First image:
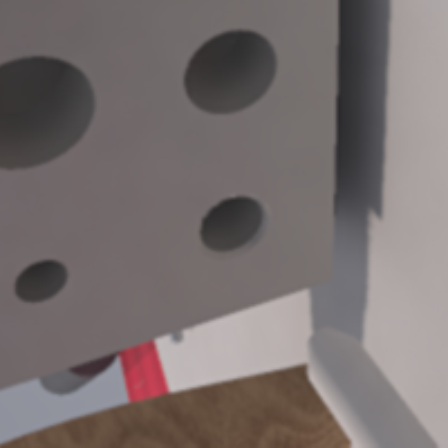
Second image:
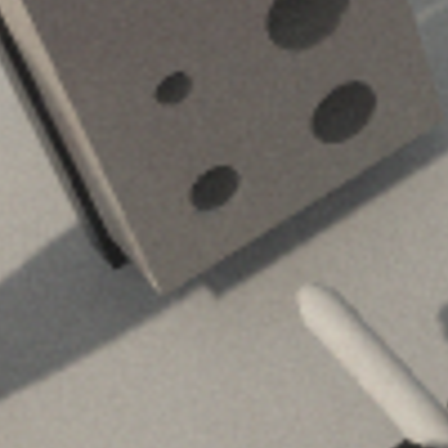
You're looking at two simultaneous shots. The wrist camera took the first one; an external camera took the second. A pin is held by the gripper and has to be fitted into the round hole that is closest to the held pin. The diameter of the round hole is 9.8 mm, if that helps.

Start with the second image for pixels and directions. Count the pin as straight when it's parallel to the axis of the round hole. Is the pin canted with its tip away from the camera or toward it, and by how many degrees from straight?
Tip toward the camera, 2°

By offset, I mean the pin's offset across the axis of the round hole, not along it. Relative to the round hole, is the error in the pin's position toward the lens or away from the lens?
Away from the lens

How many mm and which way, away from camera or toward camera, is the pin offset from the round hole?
1.5 mm away from the camera.

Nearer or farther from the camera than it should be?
farther
